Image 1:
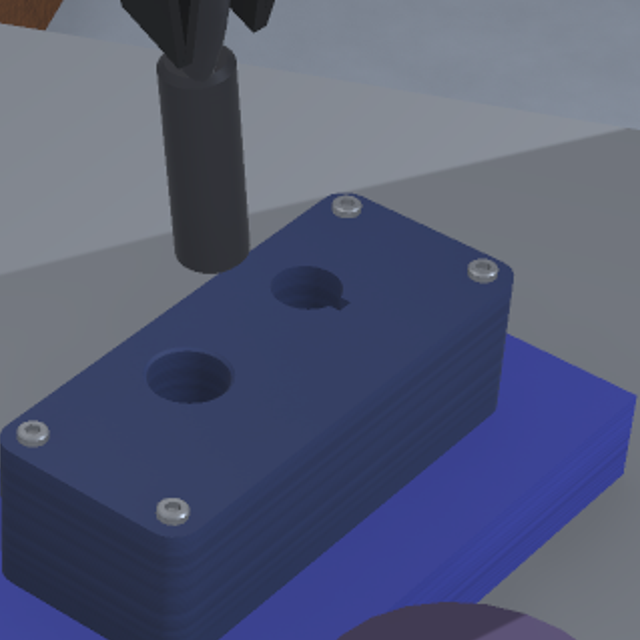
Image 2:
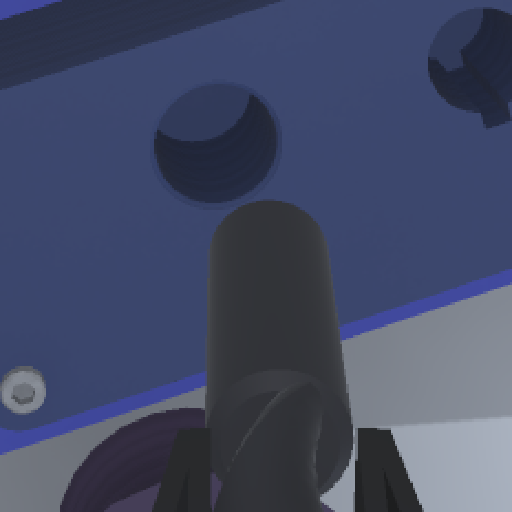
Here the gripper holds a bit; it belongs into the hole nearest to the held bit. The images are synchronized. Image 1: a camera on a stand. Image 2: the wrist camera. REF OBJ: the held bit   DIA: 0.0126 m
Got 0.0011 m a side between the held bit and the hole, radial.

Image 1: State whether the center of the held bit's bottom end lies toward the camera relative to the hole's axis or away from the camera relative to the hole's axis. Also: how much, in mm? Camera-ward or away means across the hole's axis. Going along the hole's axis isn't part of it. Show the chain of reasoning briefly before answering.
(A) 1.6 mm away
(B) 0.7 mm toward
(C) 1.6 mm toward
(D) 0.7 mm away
Image 1: leading end at [212, 254], hole at [188, 374]
Image 2: leading end at [268, 252], hole at [216, 145]
Let g be the gap along the axis, d the offset away from image 1's camera, and s the offset to the right in image 1
s ≈ 3.2 mm
In image 1 it looks 20.2 mm out along the axis: 0.79 g + 0.62 d = 20.2
In image 2 it looks 1.2 mm across the axis (right is positive): 0.83 d + 0.56 s = 1.2
Solving: g = 26.1 mm, d = -0.7 mm
Answer: B
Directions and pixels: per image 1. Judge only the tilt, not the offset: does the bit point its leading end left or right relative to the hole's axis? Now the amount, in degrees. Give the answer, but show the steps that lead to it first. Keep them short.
Leading end at [212, 254]
30 mm back along its center line: [200, 110]
If it were straight, that would be at [219, 101]
The difference has a component of 18.9 px left
At about 6.27 px/mm, that's 18.9 / 6.27 = 3.0 mm
Its rear end leans asin(3.0 / 30) = 6° that way, so its leading end points right
Answer: 6° right
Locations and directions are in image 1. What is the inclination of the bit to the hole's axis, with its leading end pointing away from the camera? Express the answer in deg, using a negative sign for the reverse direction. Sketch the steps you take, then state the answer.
If it were straight, the bit would be seen about 54° from end-on
It's seen about 50° from end-on
Its rear end leans 54 - 50 = 4° toward the camera, so its leading end points away from the camera
Answer: 4
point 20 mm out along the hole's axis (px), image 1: [192, 281]
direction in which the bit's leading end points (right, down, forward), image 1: [0.11, 0.67, 0.73]
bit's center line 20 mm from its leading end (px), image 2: [273, 337]
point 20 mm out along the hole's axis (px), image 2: [239, 208]
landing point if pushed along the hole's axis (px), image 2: [234, 165]
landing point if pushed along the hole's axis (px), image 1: [207, 378]
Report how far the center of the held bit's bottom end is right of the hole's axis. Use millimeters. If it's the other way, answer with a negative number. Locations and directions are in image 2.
1.2
